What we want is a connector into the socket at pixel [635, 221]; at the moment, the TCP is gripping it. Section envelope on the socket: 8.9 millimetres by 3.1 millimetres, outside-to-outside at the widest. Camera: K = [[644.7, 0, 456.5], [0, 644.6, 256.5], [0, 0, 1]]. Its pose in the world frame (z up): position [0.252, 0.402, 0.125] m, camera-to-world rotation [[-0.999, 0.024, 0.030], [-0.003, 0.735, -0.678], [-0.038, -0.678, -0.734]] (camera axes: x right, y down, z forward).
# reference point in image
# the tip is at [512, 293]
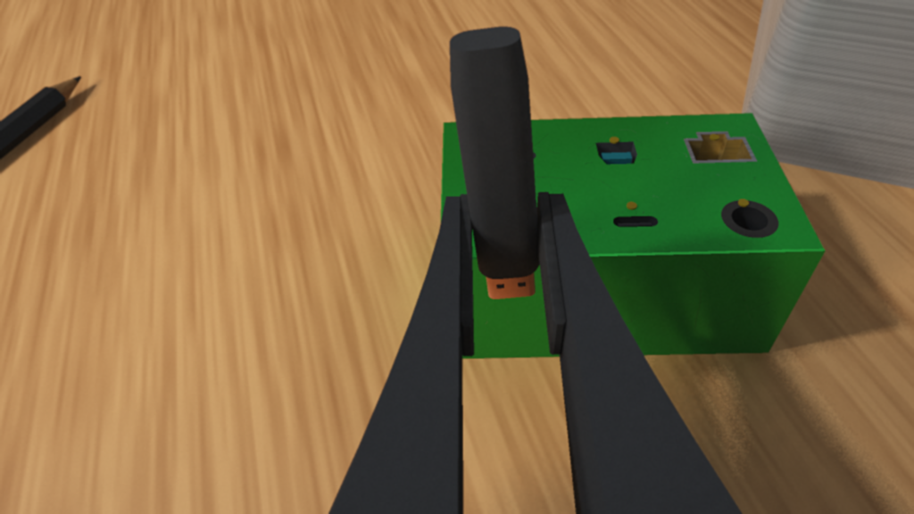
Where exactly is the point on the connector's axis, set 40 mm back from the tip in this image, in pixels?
[490, 88]

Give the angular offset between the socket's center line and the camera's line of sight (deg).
47.1 degrees

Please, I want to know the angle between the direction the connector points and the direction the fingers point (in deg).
94.1 degrees

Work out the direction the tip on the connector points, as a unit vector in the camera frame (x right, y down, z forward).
[0.13, 0.72, 0.68]

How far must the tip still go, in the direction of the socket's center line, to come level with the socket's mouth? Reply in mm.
2.8 mm

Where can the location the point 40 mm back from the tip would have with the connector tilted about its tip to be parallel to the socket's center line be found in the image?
[519, 98]

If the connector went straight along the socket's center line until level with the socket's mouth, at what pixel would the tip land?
[511, 303]

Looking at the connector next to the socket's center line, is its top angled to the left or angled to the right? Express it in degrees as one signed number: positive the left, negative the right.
6.2

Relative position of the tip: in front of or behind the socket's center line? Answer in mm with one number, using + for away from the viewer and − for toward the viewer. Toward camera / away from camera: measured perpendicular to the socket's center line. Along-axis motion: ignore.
-25.4

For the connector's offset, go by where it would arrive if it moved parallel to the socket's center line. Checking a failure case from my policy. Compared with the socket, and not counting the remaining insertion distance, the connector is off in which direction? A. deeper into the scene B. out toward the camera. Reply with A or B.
B

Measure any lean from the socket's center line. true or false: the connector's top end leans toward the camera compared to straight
false

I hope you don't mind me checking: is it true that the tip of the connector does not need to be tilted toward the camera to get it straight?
Yes

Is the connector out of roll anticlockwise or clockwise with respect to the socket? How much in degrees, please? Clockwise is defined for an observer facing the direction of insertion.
0.0 degrees

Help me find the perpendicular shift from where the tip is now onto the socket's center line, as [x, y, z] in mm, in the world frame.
[-25.7, -20.2, 0.0]

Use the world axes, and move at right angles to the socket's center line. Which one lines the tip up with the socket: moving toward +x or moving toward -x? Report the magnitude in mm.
-x, 25.7 mm
